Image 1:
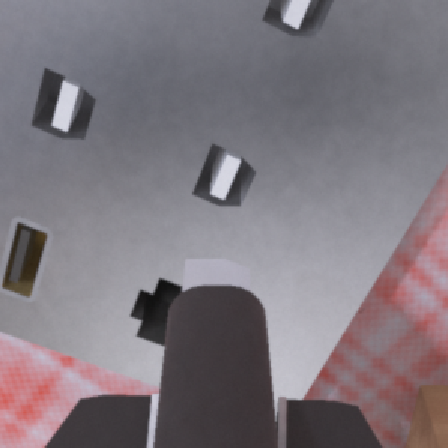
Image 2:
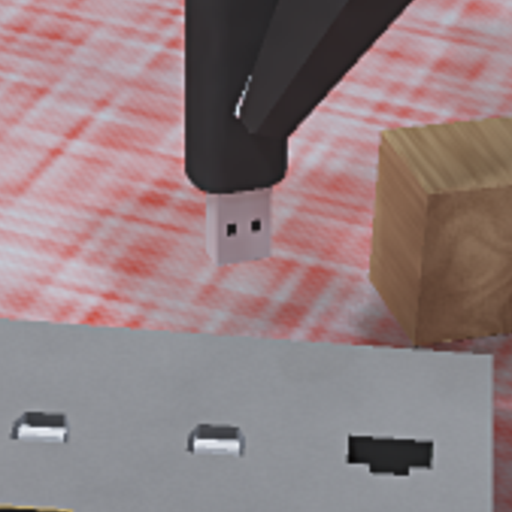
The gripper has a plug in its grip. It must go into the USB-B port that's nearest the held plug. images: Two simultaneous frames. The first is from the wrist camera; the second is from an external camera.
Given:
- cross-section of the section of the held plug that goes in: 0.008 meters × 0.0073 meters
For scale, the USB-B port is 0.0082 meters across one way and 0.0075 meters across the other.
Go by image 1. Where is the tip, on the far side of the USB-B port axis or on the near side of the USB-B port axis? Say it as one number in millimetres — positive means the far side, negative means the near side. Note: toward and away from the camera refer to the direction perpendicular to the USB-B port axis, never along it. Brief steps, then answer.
Image 1: tip at x=218, y=289, USB-B port at x=225, y=179
Image 2: tip at x=234, y=251, USB-B port at x=217, y=439
Let g be the gap along the axis, d the offset away from image 1's camera, and s the offset to the right in image 1
s ≈ -0.3 mm
In image 1 it looks 12.1 mm out along the axis: 0.36 g + 0.93 d = 12.1
In image 2 it looks 26.5 mm out along the axis: 0.84 g + 0.17 d + 0.52 s = 26.5
Solving: g = 31.6 mm, d = 0.8 mm
=> 0.8
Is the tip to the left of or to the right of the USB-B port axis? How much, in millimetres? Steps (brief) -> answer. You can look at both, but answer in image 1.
Tip at x=218, y=289, USB-B port at x=225, y=179
Gap along the axis ≈ 31.7 mm
Pushed straight in, it lands at x=223, y=185
Its miss has a component of 2.1 px left
Scale that way ≈ 6.71 px/mm
Offset = 2.1 / 6.71 = 0.3 mm
=> 0.3 mm left
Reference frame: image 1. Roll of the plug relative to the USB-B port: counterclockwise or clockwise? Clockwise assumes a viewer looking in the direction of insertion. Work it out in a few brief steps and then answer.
Across its tip, its midline runs from x=186, y=289 to x=248, y=289
Matched to the USB-B port, that would run from x=189, y=278 to x=246, y=300
So it's rolled about 23° counterclockwise
=> Counterclockwise
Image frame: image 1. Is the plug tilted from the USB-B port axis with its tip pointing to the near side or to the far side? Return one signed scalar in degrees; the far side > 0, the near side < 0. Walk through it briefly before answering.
If it were straight, the plug would be seen about 29° from end-on
It's seen about 27° from end-on
Its tail end leans 29 - 27 = 2° to the near side, so its tip points to the far side
=> 2
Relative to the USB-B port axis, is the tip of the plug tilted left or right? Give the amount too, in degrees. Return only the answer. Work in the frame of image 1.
1 degree left
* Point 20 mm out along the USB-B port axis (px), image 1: x=222, y=239
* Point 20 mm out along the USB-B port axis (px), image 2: x=224, y=321
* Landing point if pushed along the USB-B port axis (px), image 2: x=223, y=440
